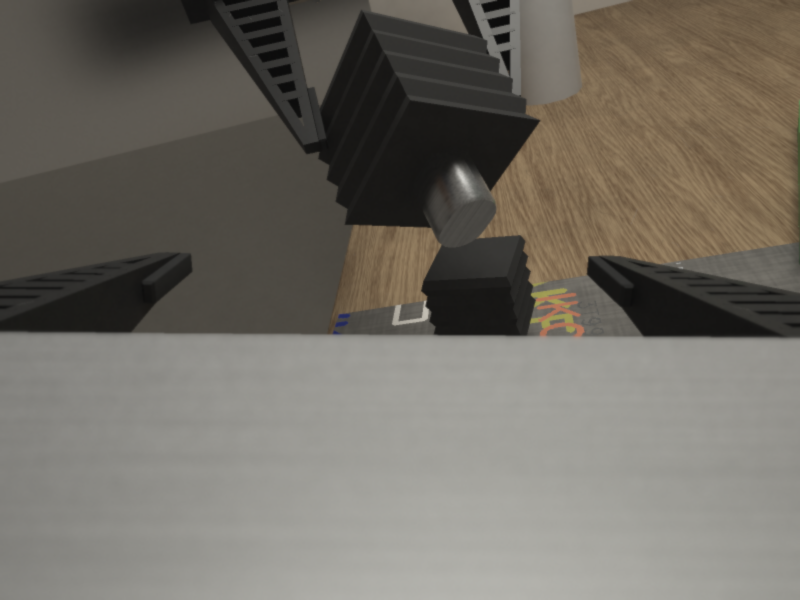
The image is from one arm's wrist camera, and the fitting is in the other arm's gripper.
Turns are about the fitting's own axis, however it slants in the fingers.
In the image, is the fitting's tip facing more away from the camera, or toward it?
toward
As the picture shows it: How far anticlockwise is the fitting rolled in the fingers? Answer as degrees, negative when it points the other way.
-31
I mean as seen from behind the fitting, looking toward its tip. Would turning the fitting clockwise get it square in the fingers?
yes
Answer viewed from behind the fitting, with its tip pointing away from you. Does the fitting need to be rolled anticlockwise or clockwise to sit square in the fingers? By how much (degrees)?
31° clockwise
